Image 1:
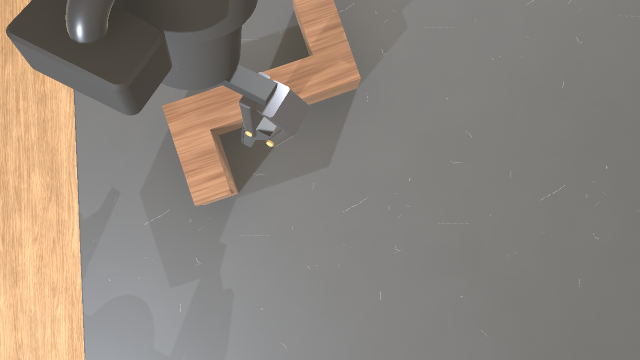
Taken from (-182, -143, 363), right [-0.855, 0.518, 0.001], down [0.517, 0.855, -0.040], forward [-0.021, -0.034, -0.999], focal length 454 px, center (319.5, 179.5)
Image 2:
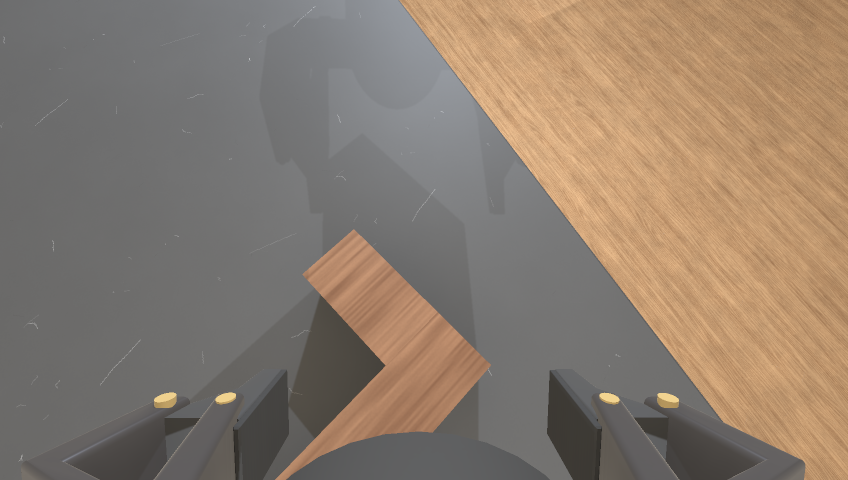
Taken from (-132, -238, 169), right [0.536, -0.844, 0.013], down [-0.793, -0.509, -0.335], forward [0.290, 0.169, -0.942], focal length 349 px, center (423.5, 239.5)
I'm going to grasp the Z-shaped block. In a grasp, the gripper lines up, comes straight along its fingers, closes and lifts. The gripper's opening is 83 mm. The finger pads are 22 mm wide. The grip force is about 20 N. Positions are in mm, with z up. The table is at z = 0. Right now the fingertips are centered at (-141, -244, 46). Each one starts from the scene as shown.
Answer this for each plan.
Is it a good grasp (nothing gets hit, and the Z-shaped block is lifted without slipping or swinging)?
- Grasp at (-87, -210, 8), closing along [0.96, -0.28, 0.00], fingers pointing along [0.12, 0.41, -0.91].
No
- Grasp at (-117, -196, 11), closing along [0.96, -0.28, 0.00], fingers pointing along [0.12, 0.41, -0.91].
Yes
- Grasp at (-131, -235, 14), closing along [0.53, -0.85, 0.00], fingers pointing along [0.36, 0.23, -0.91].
Yes
